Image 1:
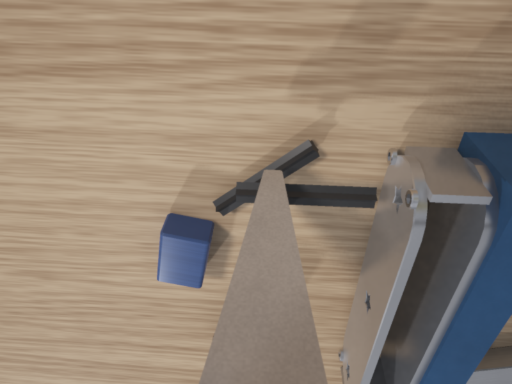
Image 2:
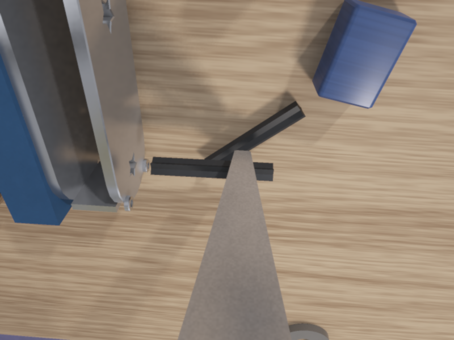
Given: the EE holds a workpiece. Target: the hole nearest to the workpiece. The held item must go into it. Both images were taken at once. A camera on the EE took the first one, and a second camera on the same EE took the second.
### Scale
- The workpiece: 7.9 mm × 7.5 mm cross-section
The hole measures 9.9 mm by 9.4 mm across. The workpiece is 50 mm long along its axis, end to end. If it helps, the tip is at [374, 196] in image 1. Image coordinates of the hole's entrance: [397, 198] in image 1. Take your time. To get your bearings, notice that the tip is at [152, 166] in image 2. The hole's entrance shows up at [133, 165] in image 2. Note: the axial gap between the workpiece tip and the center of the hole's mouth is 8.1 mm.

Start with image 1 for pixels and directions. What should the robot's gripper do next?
It's lined up and straight, so slide it straight in.
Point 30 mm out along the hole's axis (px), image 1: [313, 194]
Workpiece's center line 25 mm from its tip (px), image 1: [305, 193]
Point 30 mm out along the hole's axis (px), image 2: [204, 170]
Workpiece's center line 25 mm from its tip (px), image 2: [212, 169]
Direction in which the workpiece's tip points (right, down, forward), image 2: [-1.00, -0.05, 0.03]
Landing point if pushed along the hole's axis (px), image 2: [133, 165]
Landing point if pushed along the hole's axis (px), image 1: [397, 197]
